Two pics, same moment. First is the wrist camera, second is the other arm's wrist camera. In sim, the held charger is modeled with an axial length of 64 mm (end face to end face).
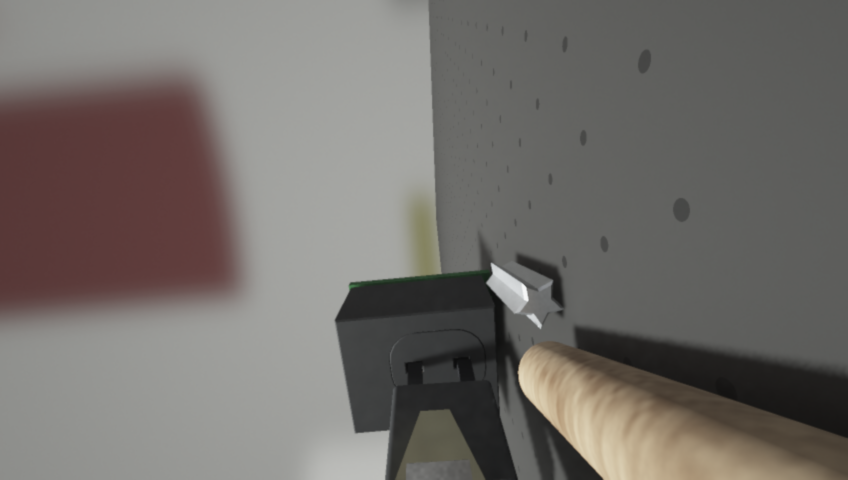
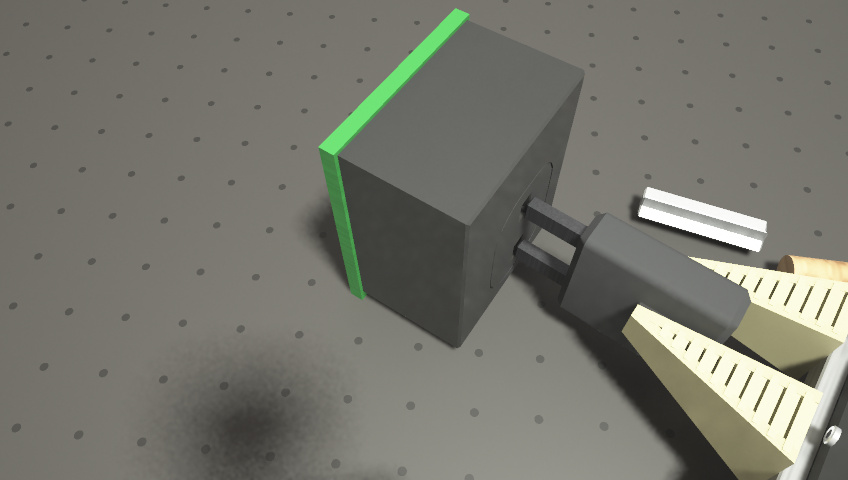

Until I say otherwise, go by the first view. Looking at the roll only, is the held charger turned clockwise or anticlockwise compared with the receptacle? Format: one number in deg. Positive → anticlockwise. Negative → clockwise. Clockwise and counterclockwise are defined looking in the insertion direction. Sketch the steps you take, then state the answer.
Across its tip, its midline runs from [408, 365] to [470, 362]
Matched to the receptacle, that would run from [408, 366] to [470, 361]
So it's rolled about 2° clockwise
Answer: -2

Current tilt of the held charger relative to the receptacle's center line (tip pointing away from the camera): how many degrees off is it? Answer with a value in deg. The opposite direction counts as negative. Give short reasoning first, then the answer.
Tip at [439, 364]
20 mm back along its center line: [442, 395]
If it were straight, that would be at [441, 393]
The difference has a component of 2.0 px further from the camera
At about 2.13 px/mm, that's 2.0 / 2.13 = 0.9 mm
Its tail end leans asin(0.9 / 20) = 3° that way, so its tip points nearer to the camera
Answer: -3

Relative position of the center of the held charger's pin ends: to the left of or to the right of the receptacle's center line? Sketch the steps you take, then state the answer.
Tip at [439, 364], receptacle at [438, 365]
Gap along the axis ≈ 0.4 mm
Pushed straight in, it lands at [439, 363]
Its miss has a component of 1.6 px to the right
Scale that way ≈ 2.2 px/mm
Offset = 1.6 / 2.2 = 0.7 mm
Answer: Right

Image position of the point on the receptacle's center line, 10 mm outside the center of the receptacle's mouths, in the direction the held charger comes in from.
[439, 379]

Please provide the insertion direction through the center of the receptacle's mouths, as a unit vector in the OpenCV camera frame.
[-0.01, -0.26, 0.96]

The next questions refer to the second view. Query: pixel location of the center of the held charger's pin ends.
[523, 228]

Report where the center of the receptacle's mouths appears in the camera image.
[521, 227]

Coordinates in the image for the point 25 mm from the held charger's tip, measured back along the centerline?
[594, 269]

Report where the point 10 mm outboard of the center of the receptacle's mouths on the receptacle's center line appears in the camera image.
[549, 243]

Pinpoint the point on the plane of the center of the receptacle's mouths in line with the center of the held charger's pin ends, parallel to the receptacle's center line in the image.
[522, 227]
